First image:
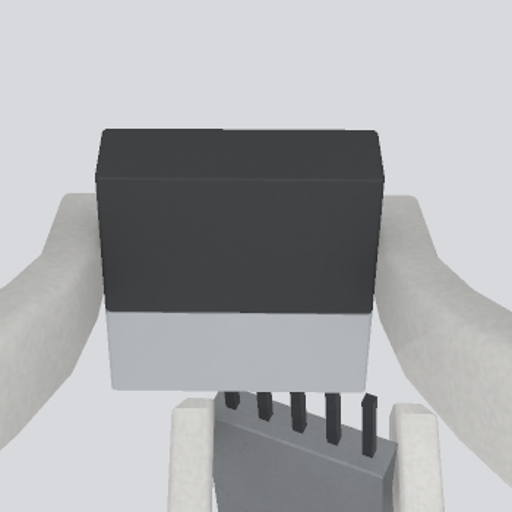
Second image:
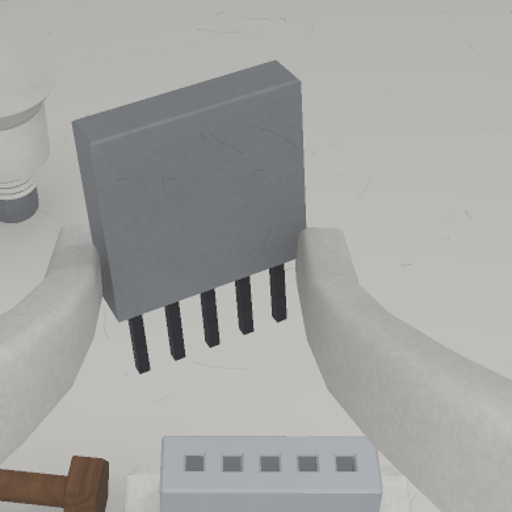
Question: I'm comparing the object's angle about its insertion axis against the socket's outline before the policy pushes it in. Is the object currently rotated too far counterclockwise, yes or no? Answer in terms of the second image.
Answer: Yes.

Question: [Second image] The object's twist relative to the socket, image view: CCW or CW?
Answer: CCW

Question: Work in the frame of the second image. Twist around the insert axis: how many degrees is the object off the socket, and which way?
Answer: 25°, counterclockwise

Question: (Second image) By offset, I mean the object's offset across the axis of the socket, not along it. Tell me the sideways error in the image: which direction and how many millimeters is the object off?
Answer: Left, 8.0 mm

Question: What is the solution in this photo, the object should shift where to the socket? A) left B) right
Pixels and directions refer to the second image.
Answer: B

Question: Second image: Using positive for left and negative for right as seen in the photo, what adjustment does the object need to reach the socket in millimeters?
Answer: -8.0 mm

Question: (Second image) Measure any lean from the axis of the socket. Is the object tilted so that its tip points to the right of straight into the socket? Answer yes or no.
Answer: yes

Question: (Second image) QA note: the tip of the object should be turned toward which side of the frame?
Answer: Left

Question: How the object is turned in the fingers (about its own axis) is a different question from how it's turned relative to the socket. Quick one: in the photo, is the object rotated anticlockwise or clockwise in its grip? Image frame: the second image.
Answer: It's rotated anticlockwise in its grip.

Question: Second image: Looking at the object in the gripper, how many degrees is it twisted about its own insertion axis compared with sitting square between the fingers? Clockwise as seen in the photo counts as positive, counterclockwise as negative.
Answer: -25°

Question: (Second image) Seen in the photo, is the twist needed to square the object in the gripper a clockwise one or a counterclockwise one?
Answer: It's a clockwise twist.

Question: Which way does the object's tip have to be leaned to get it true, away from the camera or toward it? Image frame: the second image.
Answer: Away

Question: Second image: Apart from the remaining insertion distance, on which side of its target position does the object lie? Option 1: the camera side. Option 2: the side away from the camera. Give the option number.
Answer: 2
